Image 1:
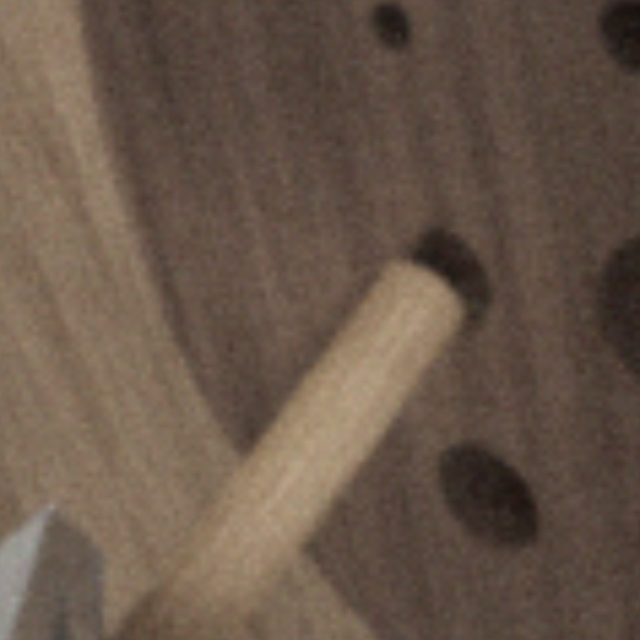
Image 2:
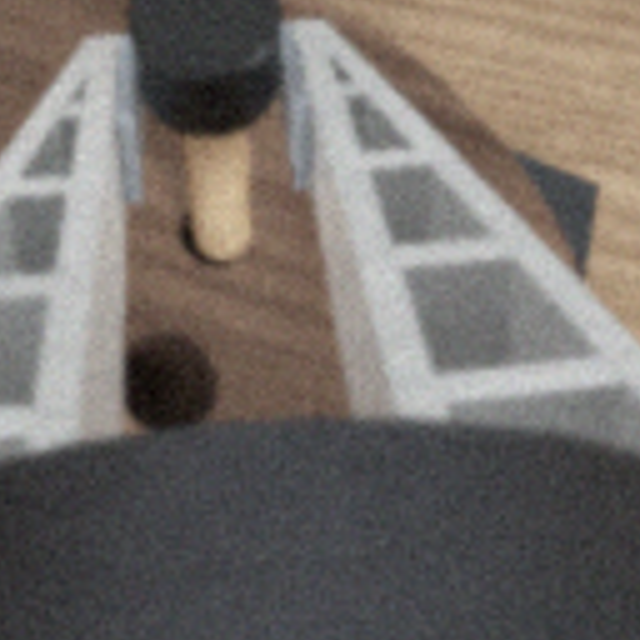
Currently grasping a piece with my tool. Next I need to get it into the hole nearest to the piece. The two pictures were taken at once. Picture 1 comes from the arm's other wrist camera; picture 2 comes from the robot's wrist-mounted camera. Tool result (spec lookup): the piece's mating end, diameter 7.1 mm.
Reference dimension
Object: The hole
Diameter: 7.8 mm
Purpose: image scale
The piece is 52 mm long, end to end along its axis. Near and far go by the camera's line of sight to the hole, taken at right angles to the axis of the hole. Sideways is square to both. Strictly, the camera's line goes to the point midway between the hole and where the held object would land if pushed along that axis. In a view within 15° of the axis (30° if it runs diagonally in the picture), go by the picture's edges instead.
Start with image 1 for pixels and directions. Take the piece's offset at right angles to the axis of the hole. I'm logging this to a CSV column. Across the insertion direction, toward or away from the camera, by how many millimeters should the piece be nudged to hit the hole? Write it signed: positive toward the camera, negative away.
-1
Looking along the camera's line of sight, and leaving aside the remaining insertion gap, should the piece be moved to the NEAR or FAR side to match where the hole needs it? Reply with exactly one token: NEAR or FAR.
FAR
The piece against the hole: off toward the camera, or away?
toward the camera
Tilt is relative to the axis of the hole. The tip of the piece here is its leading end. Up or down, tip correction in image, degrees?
Down 16°
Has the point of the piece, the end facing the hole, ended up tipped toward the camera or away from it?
Toward the camera
